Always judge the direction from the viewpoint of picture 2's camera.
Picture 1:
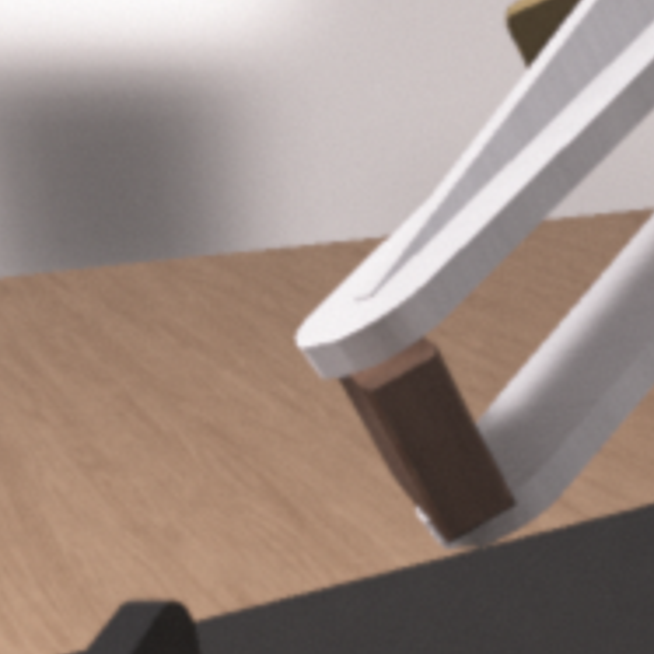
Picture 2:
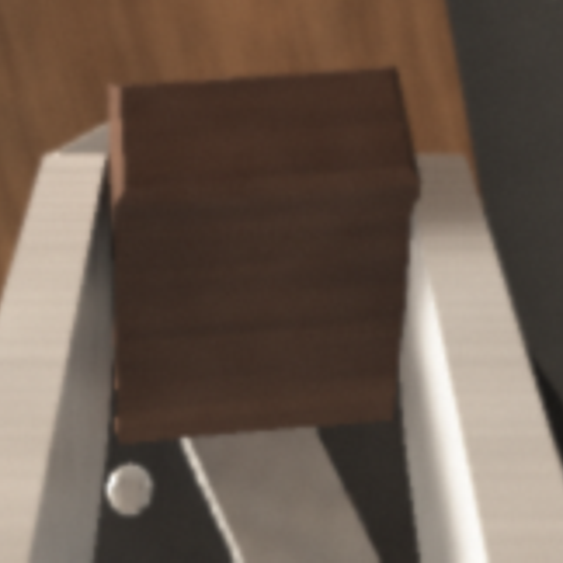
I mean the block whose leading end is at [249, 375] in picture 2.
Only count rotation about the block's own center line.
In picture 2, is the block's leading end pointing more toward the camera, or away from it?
away
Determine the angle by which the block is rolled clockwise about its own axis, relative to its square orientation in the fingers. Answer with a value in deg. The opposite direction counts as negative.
-6
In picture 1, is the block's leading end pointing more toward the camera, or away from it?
toward
